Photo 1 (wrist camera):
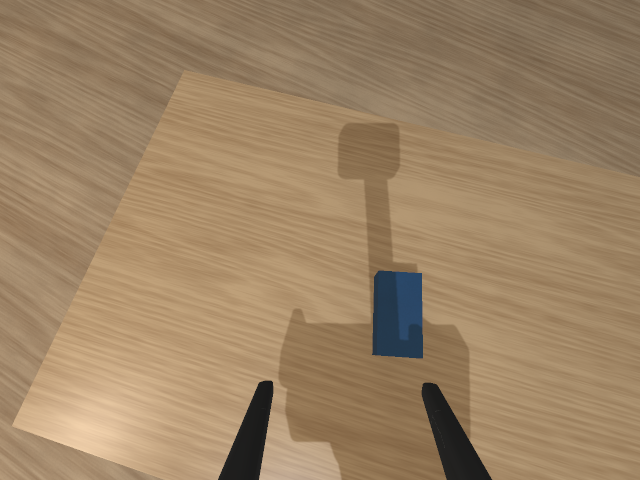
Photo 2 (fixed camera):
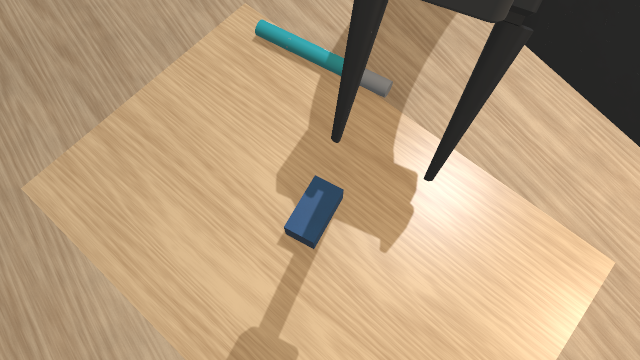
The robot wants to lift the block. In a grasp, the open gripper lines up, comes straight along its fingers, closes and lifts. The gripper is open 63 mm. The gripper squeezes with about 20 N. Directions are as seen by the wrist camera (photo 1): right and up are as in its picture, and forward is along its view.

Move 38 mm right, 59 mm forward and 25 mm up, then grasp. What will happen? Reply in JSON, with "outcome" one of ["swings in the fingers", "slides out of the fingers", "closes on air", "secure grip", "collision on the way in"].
{"outcome": "secure grip"}

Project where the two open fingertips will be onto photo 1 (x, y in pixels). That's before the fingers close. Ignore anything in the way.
[351, 303] and [458, 304]

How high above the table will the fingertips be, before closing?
20 mm
